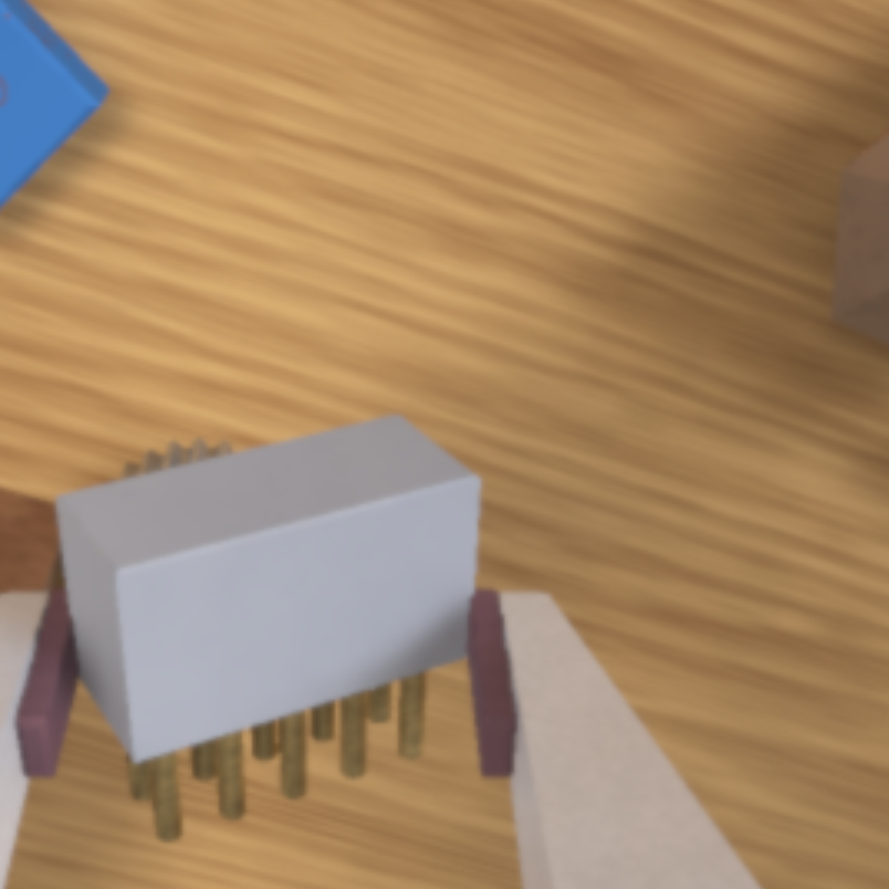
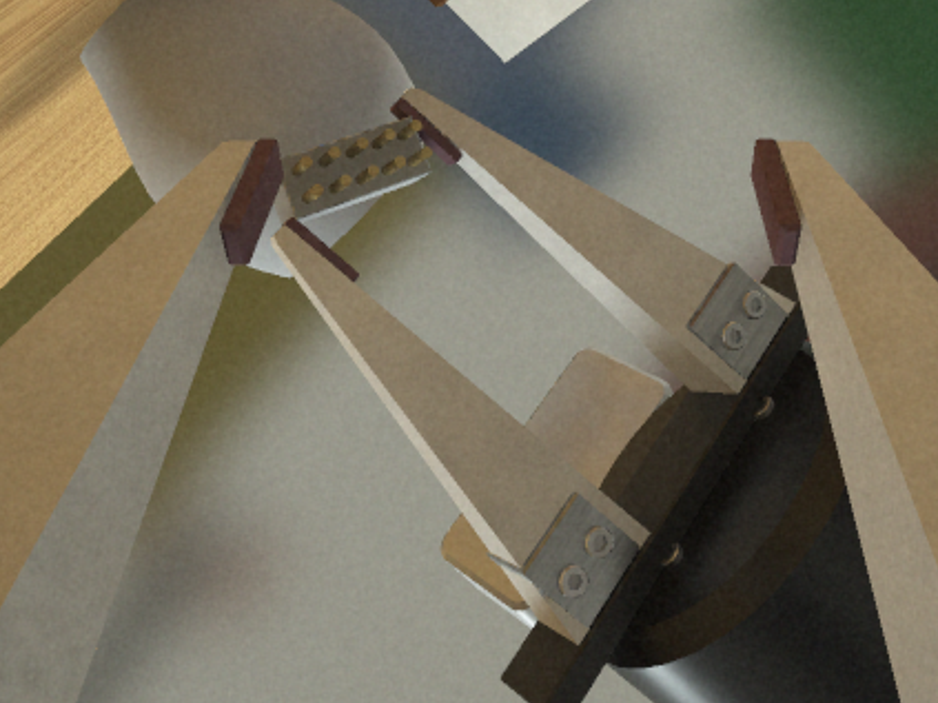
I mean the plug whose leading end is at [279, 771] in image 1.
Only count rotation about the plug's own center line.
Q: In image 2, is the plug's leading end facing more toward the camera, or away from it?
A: toward
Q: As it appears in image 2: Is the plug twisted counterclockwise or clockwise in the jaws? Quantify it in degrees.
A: clockwise, 28°
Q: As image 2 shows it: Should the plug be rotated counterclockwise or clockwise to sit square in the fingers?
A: counterclockwise
